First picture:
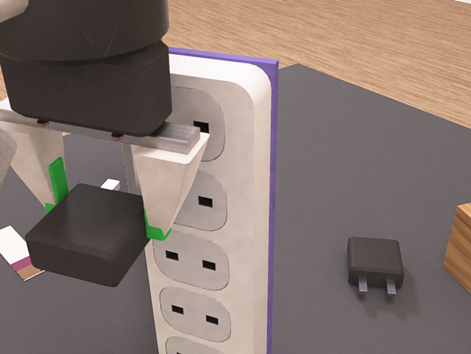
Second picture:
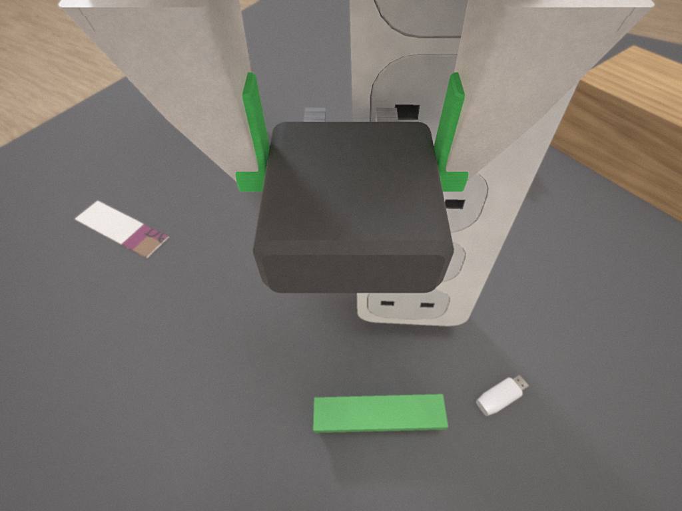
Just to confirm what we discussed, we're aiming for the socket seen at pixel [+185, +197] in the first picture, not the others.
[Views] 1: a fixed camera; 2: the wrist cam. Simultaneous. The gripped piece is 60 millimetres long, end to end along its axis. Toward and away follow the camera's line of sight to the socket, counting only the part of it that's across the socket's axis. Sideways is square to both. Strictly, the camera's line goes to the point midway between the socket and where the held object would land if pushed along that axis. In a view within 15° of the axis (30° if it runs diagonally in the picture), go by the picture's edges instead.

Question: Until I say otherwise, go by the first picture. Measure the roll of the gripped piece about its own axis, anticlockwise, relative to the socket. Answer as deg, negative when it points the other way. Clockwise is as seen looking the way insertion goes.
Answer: -2.3
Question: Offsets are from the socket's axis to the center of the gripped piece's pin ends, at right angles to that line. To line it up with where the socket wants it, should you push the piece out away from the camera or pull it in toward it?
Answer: Pull in
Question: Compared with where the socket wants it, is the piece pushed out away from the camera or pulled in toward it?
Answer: Pushed out
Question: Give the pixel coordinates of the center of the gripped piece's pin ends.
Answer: (134, 186)
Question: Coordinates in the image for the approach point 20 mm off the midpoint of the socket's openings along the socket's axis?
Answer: (165, 219)
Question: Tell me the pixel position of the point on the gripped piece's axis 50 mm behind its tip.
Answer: (81, 248)
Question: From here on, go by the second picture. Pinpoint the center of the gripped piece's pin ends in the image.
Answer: (350, 112)
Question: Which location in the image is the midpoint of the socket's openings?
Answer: (442, 112)
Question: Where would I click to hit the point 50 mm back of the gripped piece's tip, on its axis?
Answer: (352, 239)
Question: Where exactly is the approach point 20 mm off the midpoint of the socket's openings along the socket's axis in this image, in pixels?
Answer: (447, 154)
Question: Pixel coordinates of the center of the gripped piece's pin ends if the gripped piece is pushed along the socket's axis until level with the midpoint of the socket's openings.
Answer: (350, 110)
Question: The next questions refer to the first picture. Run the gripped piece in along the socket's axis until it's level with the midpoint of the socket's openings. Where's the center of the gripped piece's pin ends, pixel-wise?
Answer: (135, 185)
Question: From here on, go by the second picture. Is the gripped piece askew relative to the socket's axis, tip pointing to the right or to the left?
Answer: left
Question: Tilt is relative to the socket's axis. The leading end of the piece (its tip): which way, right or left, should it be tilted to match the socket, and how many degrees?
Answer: Right, 4.2°
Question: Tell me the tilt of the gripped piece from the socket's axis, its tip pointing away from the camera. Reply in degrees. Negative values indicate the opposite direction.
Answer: -1.5
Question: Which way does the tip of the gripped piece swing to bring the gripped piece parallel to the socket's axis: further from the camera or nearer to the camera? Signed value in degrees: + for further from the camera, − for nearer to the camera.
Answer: 1.5
